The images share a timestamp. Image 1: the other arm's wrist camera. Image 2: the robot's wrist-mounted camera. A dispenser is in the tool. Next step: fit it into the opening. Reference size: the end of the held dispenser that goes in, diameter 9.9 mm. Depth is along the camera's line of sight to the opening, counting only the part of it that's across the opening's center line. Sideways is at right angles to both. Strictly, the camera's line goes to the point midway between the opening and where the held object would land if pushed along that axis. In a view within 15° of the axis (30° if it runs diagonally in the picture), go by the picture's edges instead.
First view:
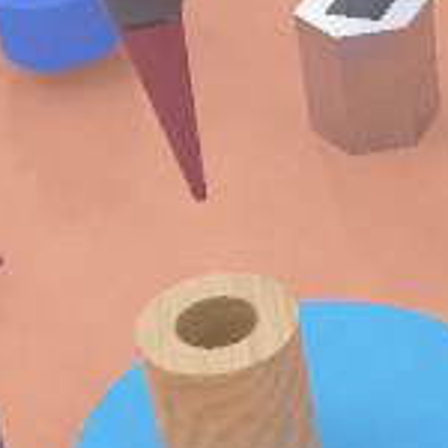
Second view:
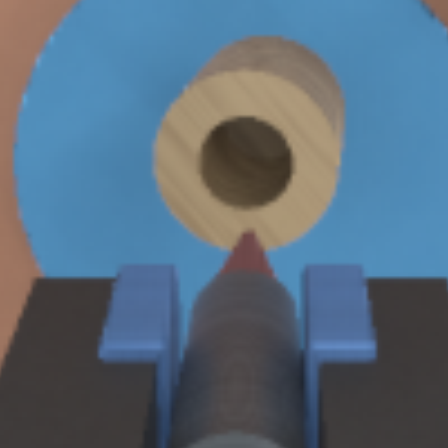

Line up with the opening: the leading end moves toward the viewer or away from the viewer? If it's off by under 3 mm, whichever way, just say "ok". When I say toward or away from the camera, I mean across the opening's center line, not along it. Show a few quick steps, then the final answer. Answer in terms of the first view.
The first view: leading end at (201, 198), opening at (216, 322)
The second view: leading end at (249, 236), opening at (245, 163)
Let g be the gap along the axis, d the offset away from the first view's camera, and s the offset to the right in the first view
s ≈ 1.5 mm
In the first view it looks 18.9 mm out along the axis: 0.8 g + 0.6 d = 18.9
In the second view it looks 4.1 mm across the axis (right is positive): 0.92 d - 0.4 s = 4.1
Solving: g = 19.8 mm, d = 5.1 mm
=> toward

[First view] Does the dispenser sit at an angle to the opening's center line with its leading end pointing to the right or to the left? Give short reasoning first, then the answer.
Leading end at (201, 198)
20 mm back along its center line: (166, 80)
If it were straight, that would be at (177, 81)
The difference has a component of 10.1 px to the left
At about 6.87 px/mm, that's 10.1 / 6.87 = 1.5 mm
Its rear end leans asin(1.5 / 20) = 4° that way, so its leading end points to the right
=> right

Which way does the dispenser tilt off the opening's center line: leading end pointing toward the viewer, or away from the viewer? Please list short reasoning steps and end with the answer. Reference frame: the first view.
If it were straight, the dispenser would be seen about 57° from end-on
It's seen about 60° from end-on
Its rear end leans 60 - 57 = 3° away from the viewer, so its leading end points toward the viewer
=> toward
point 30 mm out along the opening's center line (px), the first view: (182, 160)
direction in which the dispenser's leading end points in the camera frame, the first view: [0.16, 0.70, 0.70]
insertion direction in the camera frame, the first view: [0.08, 0.68, 0.73]
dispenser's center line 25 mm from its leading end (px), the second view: (245, 300)
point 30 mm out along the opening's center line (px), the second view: (220, 223)
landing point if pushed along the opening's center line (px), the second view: (262, 196)
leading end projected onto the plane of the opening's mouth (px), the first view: (222, 301)
